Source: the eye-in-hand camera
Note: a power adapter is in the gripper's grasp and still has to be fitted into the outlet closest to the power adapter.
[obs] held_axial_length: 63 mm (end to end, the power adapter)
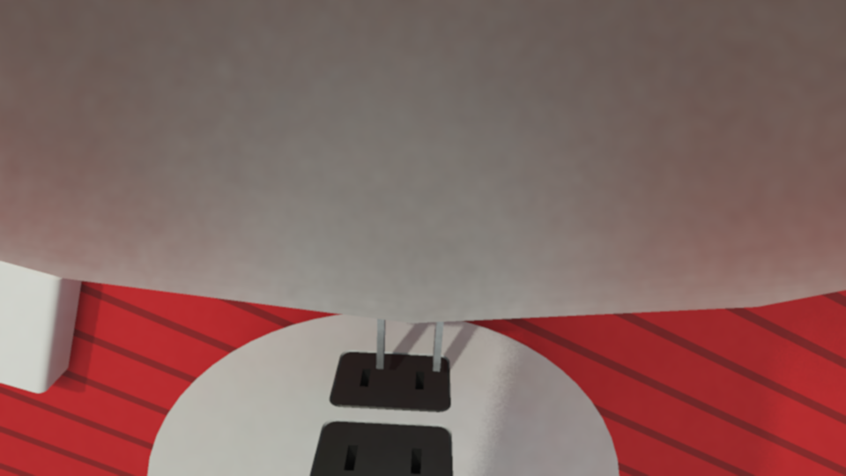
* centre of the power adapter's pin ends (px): (408, 361)
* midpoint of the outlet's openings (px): (392, 379)
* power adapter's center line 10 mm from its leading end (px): (410, 326)
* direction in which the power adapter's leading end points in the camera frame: [-0.05, 0.87, 0.49]
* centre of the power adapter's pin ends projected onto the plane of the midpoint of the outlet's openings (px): (407, 380)

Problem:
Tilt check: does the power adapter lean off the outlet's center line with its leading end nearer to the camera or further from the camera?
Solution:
further

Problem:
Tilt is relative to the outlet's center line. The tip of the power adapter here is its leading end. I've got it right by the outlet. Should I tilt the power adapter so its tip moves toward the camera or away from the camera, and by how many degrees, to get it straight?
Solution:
Tip toward the camera, 5°
